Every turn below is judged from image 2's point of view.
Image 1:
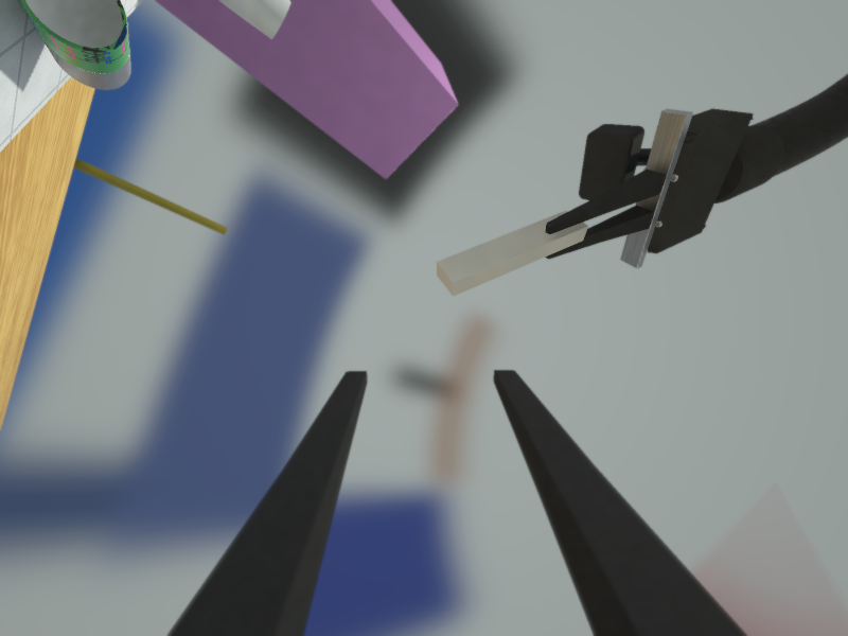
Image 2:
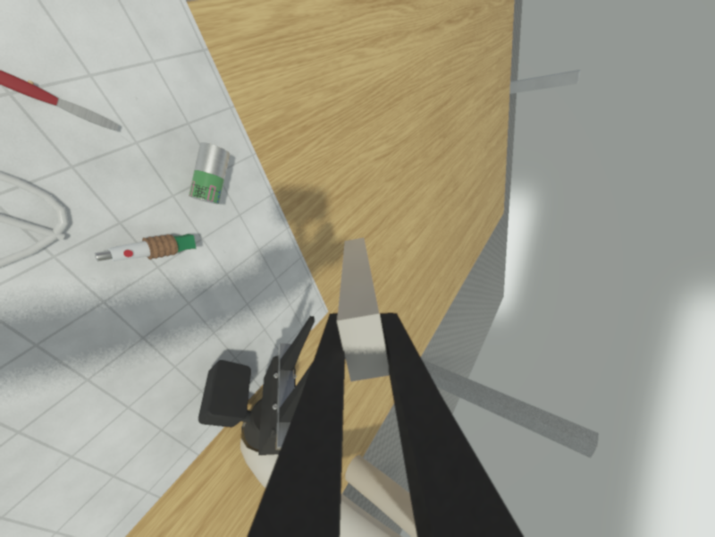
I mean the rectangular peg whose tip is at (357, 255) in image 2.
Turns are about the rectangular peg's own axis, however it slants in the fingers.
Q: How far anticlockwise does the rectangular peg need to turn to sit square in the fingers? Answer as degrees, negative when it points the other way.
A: -10.3
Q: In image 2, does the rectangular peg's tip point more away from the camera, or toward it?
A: away
